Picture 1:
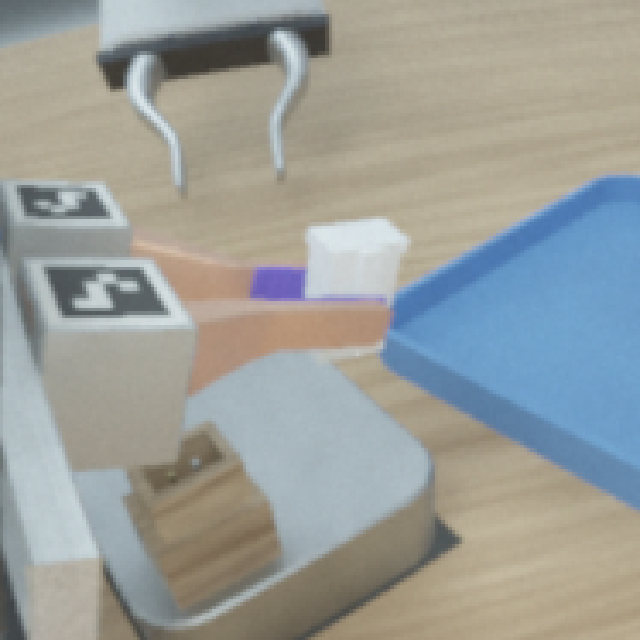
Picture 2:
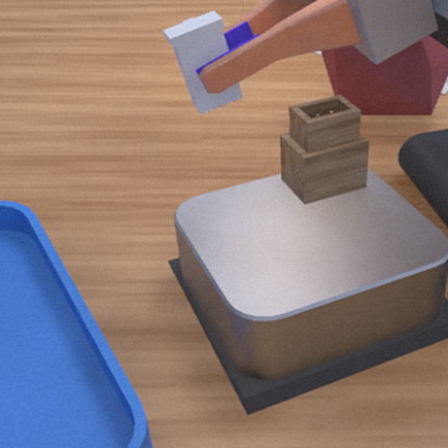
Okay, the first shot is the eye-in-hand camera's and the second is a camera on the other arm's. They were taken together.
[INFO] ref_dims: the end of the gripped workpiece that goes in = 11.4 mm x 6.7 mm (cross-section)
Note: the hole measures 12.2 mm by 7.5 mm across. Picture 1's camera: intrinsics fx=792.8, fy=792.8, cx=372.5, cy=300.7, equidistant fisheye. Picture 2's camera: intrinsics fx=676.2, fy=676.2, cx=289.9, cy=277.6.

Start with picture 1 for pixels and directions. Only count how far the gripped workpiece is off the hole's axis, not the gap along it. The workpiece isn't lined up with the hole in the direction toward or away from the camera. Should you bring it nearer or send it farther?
Nearer
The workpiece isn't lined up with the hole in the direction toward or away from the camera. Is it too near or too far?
Too far
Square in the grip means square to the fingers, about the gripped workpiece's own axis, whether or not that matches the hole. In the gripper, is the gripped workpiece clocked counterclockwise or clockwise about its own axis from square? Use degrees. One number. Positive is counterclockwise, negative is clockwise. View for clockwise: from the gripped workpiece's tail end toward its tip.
+2
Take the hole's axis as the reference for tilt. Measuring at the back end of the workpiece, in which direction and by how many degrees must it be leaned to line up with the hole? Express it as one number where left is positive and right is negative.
+13°
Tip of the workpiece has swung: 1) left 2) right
1
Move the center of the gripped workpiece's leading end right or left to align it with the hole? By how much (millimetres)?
Left, 27.9 mm
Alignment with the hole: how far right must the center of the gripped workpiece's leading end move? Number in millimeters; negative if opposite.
-27.9
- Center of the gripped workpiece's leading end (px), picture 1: (340,346)
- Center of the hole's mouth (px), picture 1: (180,461)
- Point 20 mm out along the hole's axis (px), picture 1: (149,360)
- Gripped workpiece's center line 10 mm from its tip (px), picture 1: (349,292)
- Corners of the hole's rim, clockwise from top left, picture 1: (136,464), (204,430), (226,458), (155,494)
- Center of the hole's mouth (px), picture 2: (324,108)
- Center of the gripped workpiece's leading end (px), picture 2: (218,101)
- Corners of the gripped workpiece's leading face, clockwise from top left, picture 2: (194,105), (235,88), (243,97), (201,115)
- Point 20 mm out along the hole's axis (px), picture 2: (326,34)
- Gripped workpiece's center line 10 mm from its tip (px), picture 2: (205,64)
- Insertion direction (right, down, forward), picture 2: [0.02, 0.77, 0.63]
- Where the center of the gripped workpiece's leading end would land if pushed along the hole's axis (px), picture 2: (221,130)
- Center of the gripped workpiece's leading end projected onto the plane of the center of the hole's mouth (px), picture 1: (344,383)
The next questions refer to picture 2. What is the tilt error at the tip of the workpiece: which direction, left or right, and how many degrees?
Right, 13°
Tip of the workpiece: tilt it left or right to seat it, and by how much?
Left by 13°
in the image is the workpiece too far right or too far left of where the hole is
too far left
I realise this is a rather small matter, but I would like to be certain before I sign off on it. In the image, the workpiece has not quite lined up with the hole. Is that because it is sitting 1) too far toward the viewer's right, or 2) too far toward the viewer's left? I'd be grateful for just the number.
2
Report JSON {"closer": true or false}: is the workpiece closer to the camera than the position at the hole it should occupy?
{"closer": true}
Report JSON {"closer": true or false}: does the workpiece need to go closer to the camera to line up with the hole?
{"closer": false}
